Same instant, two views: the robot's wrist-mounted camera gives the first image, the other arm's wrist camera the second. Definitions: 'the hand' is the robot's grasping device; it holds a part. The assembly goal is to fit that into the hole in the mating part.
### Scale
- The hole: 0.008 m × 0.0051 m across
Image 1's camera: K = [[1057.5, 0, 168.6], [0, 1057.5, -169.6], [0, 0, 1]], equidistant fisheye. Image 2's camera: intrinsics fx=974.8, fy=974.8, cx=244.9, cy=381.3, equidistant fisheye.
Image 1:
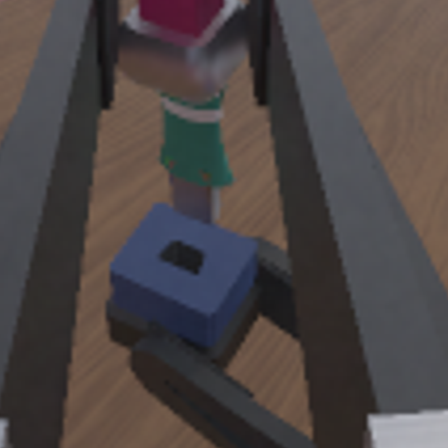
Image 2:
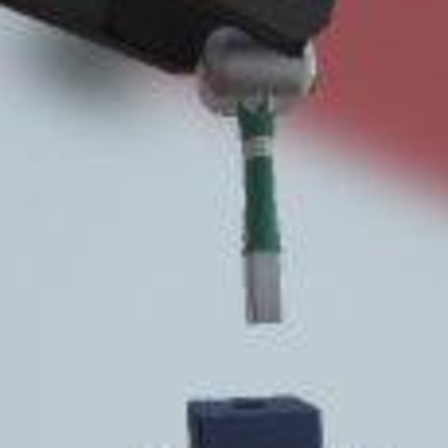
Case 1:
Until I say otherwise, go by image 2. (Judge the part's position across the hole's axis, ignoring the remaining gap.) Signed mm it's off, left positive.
-2.4 mm
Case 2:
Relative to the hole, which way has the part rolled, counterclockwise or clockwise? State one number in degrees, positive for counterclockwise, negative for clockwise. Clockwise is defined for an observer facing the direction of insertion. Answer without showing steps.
0
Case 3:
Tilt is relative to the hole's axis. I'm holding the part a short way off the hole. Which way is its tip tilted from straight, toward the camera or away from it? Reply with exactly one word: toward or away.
toward
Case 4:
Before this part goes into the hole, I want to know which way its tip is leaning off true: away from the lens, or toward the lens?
Toward the lens
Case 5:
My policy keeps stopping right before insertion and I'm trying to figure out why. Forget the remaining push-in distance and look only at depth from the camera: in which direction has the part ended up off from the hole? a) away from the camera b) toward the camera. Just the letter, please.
b
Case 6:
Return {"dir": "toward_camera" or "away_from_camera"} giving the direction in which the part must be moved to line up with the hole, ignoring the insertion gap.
{"dir": "away_from_camera"}
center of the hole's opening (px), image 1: (183, 256)
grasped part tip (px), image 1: (199, 209)
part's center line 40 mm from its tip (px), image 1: (183, 27)
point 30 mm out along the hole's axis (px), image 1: (182, 142)
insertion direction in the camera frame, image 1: [0.02, 0.85, 0.53]
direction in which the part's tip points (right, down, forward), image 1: [0.07, 0.86, 0.50]
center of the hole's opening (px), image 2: (250, 405)
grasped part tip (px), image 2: (265, 323)
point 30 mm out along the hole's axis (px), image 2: (245, 201)
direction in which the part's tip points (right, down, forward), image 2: [0.04, 1.00, 0.04]
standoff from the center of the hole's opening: 1.21 cm
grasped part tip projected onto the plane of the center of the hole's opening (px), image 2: (267, 406)
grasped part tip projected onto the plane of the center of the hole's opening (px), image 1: (199, 251)
